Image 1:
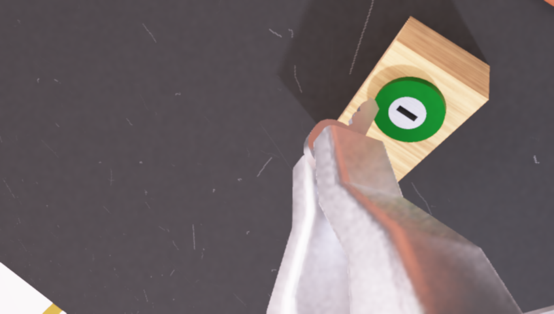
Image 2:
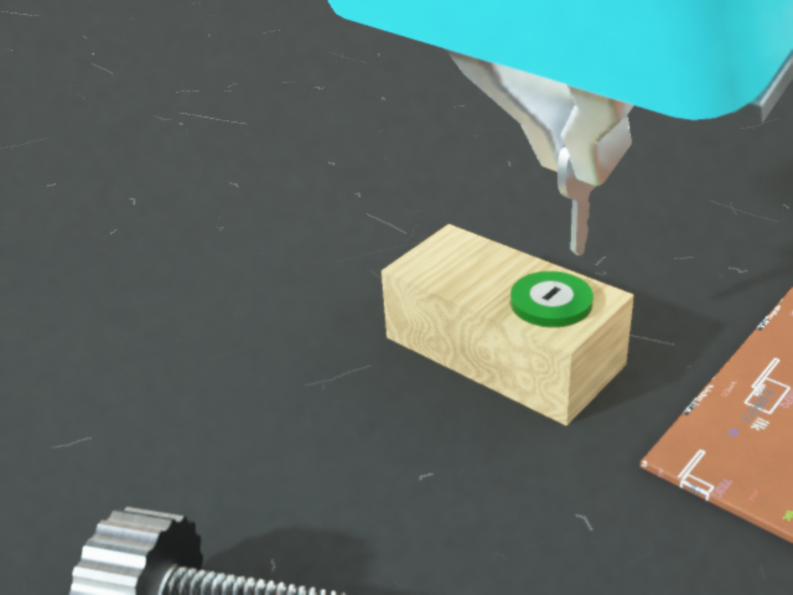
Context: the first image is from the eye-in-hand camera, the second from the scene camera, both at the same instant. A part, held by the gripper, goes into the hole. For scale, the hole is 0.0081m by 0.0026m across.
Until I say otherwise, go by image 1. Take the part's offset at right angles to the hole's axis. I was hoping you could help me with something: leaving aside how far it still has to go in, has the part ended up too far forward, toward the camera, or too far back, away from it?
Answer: forward
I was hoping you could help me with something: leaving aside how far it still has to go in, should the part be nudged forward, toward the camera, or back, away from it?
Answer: back
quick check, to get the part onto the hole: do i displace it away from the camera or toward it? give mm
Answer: away from the camera, 4.3 mm
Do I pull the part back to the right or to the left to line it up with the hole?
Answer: right
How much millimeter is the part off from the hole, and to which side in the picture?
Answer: 13.4 mm to the left
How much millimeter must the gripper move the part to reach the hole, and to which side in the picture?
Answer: 13.4 mm to the right
